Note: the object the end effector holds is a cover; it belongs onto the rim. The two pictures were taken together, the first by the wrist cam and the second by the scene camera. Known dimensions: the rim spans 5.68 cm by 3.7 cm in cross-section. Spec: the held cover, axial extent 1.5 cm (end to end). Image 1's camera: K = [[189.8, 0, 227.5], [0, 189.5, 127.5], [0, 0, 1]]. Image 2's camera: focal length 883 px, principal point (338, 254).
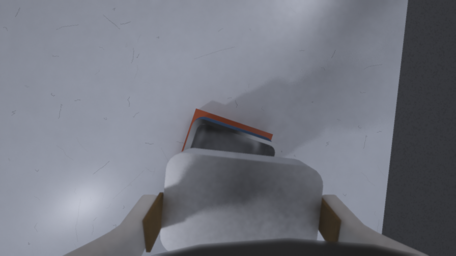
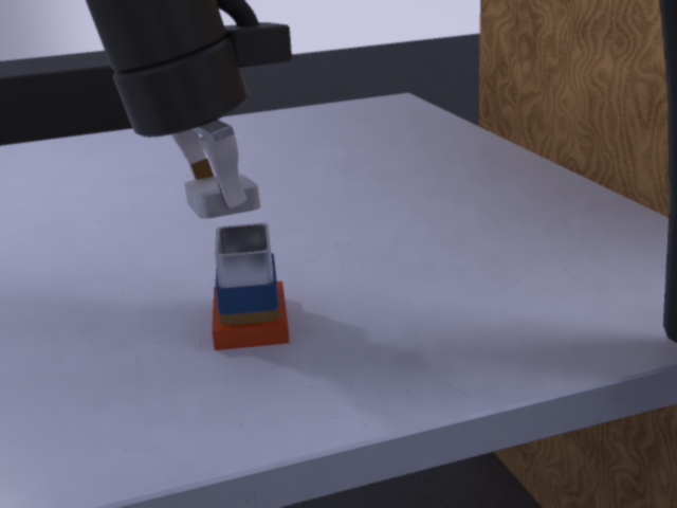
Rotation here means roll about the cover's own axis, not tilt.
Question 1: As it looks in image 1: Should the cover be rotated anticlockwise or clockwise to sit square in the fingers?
Anticlockwise
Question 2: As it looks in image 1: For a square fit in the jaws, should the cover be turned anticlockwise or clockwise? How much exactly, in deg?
6° anticlockwise
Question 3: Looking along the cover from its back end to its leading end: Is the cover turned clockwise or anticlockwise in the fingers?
Clockwise
